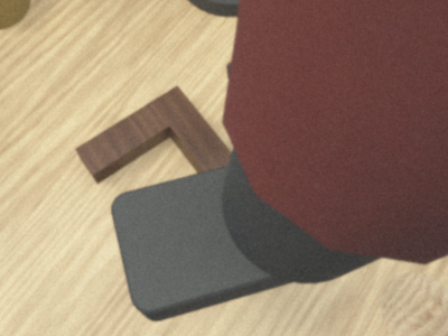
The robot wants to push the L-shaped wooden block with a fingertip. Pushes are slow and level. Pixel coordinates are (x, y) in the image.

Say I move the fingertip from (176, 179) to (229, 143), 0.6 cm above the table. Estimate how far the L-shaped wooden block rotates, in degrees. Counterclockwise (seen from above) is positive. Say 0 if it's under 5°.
31
